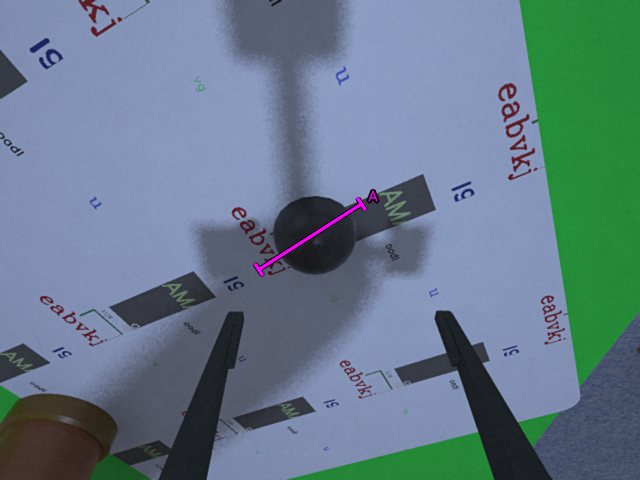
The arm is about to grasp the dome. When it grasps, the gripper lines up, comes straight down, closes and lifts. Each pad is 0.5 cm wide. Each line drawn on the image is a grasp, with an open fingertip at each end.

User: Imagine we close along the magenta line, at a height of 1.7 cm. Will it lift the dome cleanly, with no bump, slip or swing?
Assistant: No
